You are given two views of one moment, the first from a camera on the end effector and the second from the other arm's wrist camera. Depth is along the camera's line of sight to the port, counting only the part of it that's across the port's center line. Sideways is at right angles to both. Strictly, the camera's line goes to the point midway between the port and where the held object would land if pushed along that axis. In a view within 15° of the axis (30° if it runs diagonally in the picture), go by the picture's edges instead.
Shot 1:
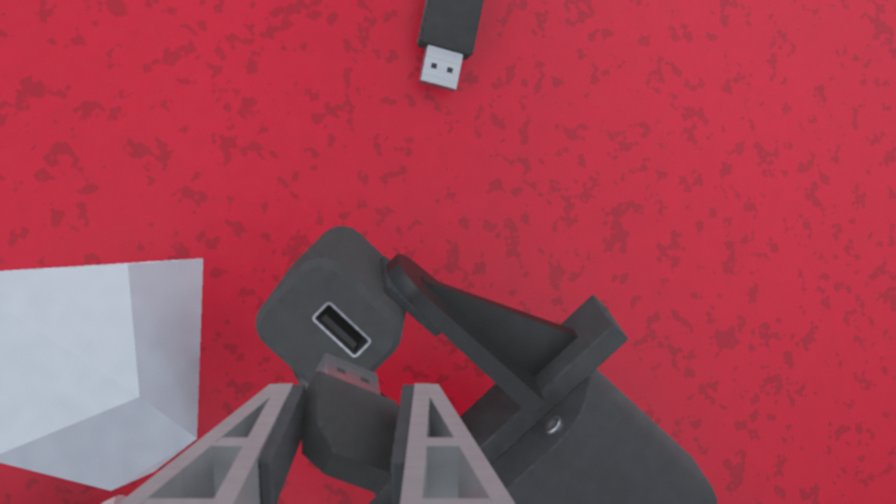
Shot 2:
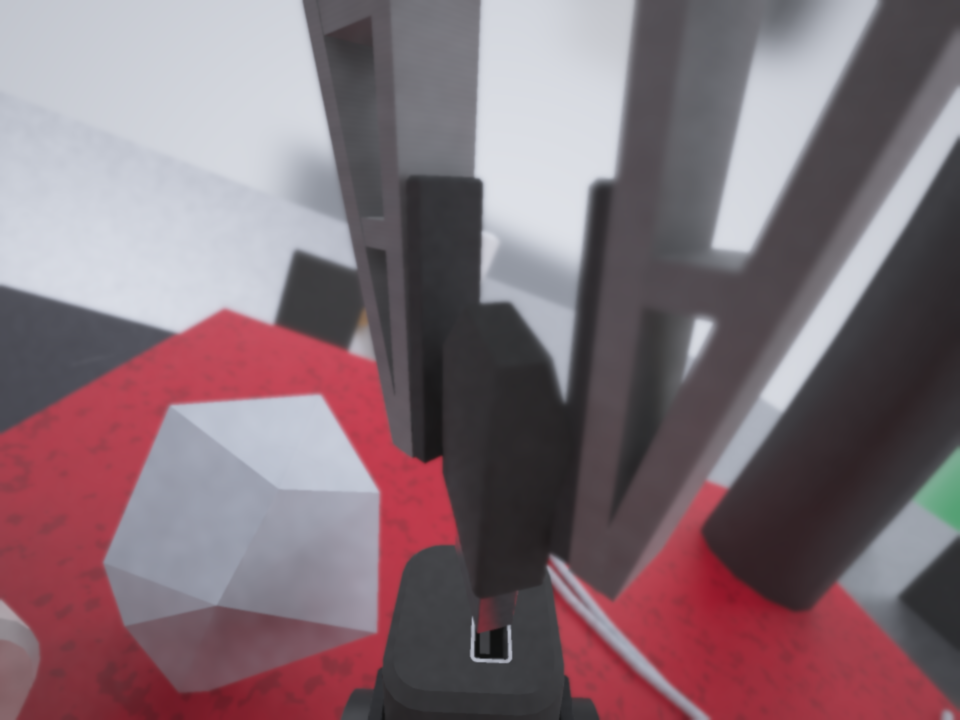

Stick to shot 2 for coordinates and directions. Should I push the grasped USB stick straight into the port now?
No. Swing the grasped USB stick's back end 11° away from the camera, pivoting on its tip. Twist it 17° clockwise, as seen from its back end. Shift the grasped USB stick 1.6 mm right and 5.2 mm away from the camera. Then slide it straight in.

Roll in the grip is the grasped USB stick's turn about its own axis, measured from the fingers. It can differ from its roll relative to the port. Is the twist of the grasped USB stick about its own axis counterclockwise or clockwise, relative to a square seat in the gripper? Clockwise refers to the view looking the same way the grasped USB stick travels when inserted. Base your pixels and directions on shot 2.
Clockwise
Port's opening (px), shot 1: (341,329)
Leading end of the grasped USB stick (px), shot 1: (346,371)
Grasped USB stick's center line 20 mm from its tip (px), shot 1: (351,421)
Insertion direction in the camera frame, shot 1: [0.00, -0.22, 0.97]
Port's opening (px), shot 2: (491,619)
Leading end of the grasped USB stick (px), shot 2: (481,582)
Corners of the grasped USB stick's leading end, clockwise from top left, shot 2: (454,545), (485,539), (513,625), (476,634)
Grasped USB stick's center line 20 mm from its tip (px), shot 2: (491,472)
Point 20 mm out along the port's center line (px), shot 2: (496,510)
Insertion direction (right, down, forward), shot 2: [-0.03, 0.93, 0.36]
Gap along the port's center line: 12.8 mm
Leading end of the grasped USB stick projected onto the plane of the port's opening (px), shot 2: (478,652)
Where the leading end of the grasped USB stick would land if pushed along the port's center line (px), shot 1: (353,350)

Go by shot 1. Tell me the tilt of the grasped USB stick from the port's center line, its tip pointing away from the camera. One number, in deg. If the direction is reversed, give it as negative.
-3
